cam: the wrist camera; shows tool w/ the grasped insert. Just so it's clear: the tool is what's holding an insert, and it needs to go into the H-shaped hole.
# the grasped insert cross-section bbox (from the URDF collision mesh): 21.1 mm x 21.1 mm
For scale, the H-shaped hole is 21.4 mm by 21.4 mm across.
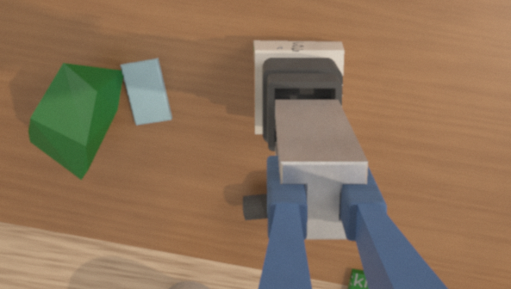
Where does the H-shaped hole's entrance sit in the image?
(304, 117)
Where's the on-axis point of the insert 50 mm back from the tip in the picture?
(321, 194)
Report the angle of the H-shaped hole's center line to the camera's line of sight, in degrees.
19°
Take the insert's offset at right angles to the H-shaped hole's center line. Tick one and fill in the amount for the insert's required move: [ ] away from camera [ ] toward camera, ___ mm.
Toward camera, 1.5 mm
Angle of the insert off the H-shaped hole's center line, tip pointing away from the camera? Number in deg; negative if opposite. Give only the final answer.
0
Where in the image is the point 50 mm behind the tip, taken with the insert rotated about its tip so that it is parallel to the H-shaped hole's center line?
(321, 194)
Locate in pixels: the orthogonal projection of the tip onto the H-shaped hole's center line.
(306, 124)
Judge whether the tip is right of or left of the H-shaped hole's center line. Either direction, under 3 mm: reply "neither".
neither
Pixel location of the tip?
(306, 128)
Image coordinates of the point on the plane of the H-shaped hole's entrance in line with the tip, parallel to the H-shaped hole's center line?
(304, 121)
